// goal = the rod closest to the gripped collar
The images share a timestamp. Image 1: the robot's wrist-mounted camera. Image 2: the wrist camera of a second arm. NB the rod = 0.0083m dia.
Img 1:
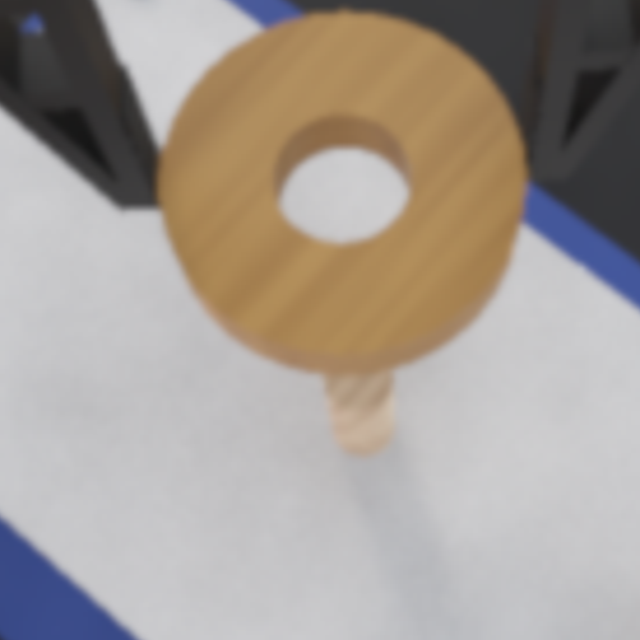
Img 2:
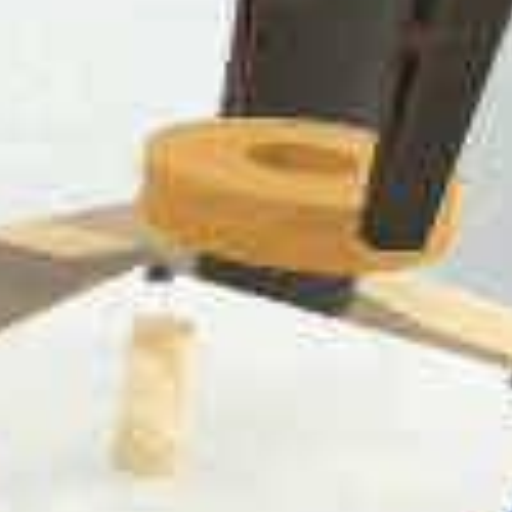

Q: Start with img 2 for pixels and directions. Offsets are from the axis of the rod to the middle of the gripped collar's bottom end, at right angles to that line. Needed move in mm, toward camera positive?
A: 5.4 mm
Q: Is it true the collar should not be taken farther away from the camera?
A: Yes
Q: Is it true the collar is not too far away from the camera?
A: No
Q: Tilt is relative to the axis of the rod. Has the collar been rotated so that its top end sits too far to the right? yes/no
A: no
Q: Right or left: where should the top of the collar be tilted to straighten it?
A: right
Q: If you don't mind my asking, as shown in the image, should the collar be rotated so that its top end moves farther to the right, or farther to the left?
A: Its top end should move 2° farther to the right.
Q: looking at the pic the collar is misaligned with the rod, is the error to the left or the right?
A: to the right
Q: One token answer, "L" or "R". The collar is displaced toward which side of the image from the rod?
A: R
